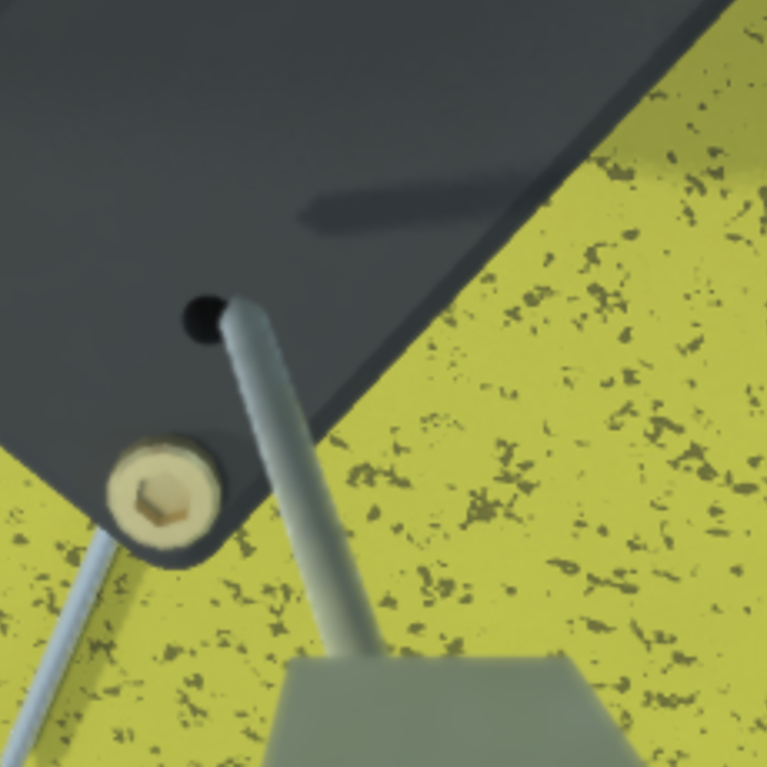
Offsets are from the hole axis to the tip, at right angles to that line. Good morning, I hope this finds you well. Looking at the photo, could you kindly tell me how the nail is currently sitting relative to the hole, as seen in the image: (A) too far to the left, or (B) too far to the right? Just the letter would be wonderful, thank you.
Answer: B
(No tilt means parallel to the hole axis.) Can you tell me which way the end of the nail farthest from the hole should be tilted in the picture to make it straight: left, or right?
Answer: Left
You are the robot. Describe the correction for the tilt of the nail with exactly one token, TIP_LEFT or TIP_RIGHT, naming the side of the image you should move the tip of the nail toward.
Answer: TIP_RIGHT
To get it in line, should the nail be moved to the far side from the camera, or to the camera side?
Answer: To the far side from the camera, 5.9 mm.
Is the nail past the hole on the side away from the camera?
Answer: No
